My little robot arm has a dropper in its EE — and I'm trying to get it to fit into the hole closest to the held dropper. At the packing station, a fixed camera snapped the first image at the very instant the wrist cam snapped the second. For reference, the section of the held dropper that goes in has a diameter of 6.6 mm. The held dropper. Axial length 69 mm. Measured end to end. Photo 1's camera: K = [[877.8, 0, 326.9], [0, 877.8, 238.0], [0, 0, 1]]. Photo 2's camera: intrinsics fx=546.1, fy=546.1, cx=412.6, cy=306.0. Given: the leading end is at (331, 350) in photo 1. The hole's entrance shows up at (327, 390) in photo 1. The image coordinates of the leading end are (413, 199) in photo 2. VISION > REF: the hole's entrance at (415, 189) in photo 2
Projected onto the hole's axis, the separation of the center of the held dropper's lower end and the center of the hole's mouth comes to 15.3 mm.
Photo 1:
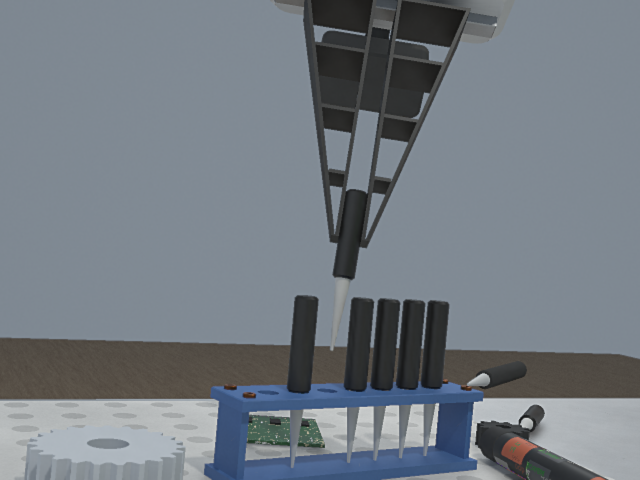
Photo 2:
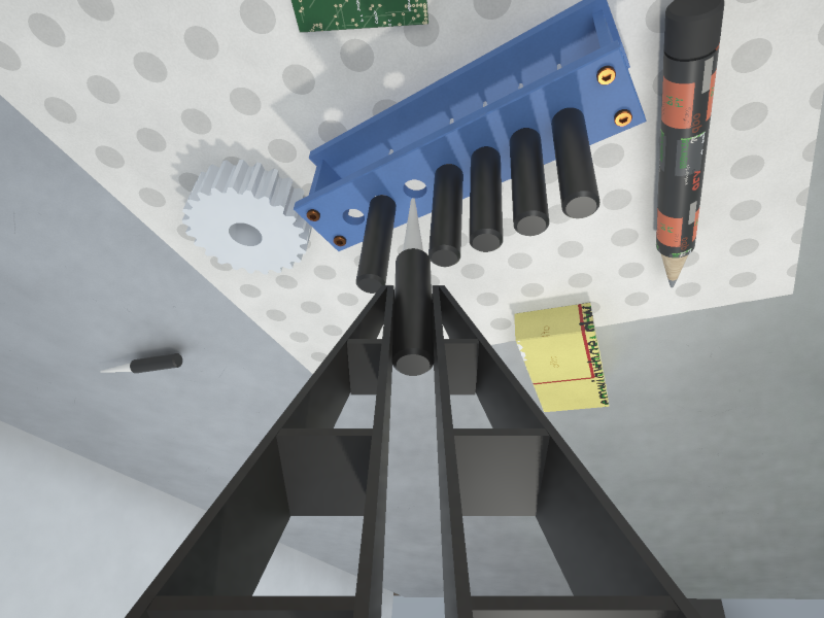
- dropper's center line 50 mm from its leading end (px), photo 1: (350, 233)
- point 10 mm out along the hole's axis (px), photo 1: (329, 366)
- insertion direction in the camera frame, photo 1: [-0.09, 1.00, 0.01]
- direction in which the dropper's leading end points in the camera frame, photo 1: [-0.16, 0.97, -0.16]
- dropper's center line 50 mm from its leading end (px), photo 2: (413, 308)
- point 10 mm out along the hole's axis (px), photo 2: (412, 209)
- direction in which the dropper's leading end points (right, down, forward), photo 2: [0.00, -0.69, 0.72]
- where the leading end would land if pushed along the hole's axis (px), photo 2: (416, 168)
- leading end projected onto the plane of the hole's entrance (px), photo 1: (328, 386)
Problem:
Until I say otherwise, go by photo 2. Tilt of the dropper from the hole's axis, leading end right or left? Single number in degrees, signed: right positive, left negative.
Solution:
-3
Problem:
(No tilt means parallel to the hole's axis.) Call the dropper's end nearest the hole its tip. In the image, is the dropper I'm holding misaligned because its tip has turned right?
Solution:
No
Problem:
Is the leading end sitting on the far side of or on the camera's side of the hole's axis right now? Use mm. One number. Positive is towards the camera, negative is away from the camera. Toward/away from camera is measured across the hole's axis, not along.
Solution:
9.0
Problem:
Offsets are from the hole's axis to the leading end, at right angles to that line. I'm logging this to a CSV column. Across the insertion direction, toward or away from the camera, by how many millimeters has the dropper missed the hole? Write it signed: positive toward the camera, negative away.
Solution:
9.0
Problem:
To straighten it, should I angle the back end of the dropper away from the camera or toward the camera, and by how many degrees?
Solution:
Away from the camera, 10 degrees
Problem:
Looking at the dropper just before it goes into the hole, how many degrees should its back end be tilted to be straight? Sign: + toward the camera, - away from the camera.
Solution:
-10°
